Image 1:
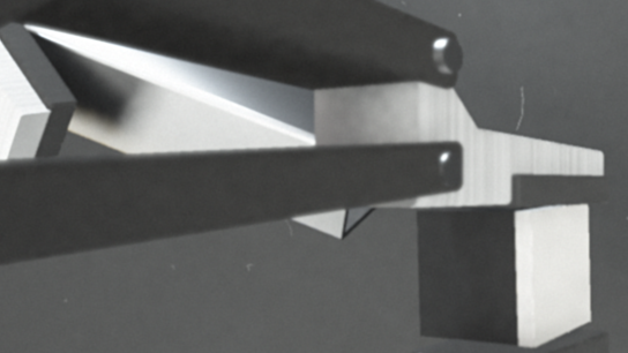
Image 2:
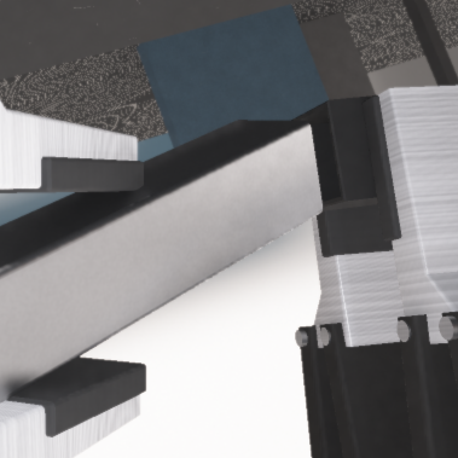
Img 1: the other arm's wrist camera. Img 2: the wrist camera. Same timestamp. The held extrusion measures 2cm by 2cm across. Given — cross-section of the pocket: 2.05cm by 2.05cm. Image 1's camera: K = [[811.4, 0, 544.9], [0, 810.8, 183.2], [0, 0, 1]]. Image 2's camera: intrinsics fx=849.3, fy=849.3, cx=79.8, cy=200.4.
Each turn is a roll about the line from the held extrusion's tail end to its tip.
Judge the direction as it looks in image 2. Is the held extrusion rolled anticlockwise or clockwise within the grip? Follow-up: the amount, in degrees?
clockwise, 5°
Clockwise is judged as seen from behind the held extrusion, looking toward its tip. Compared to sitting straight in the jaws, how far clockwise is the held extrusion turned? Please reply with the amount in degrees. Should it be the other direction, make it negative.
5
